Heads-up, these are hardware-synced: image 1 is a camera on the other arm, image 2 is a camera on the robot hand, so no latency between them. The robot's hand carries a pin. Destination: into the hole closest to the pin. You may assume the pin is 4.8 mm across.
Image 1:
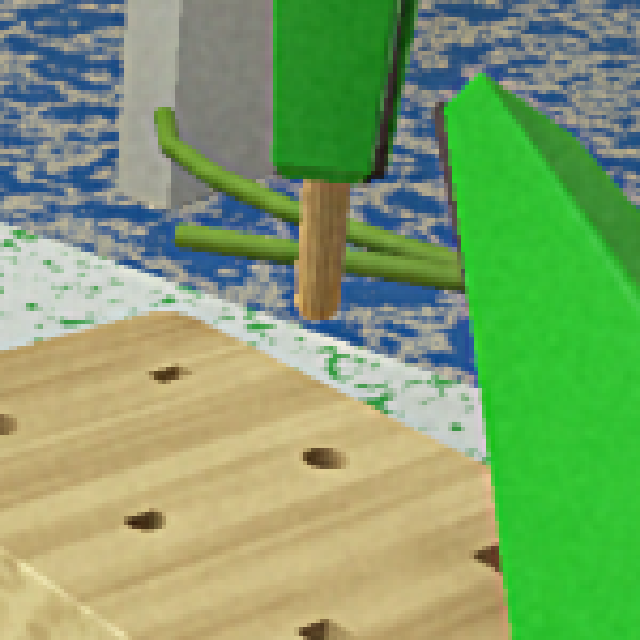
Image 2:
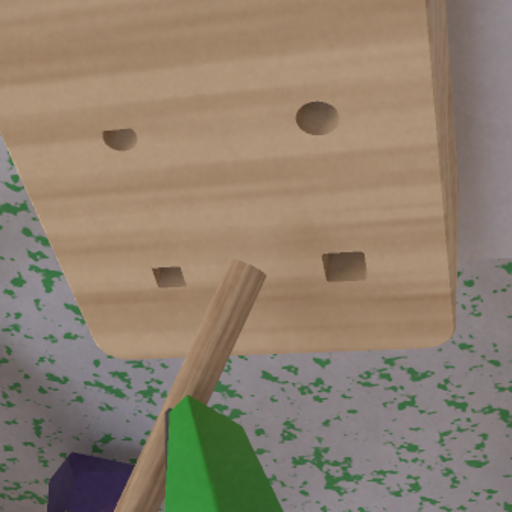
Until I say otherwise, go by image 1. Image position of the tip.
(317, 302)
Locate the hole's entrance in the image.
(325, 458)
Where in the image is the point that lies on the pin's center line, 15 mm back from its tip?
(324, 217)
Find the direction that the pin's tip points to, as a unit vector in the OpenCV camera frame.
[0.03, 0.52, 0.85]
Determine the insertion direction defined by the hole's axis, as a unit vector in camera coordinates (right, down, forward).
[-0.05, 0.91, 0.42]
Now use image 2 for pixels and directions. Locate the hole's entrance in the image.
(317, 118)
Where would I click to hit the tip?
(248, 268)
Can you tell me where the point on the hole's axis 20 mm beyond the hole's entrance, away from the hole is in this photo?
(304, 233)
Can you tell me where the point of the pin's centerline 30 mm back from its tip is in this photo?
(143, 494)
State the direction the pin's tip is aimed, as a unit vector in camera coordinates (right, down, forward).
[0.42, -0.91, 0.04]
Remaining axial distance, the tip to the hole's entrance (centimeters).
2.19 cm
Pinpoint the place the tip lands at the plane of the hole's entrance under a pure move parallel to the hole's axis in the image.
(266, 143)
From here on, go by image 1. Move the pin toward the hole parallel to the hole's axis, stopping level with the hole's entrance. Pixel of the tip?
(299, 485)
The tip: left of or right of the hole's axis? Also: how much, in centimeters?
Left, 0.26 cm
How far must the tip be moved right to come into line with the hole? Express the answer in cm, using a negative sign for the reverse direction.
0.26
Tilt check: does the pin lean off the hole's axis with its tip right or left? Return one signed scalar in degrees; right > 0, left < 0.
0
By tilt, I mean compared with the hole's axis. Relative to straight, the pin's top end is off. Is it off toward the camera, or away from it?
toward
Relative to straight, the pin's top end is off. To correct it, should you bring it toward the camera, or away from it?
away
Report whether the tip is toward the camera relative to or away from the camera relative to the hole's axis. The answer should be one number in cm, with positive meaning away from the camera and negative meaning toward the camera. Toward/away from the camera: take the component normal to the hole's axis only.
-0.74
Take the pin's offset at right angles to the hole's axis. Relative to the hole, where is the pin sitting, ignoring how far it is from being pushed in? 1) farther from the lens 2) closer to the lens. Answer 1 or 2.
2
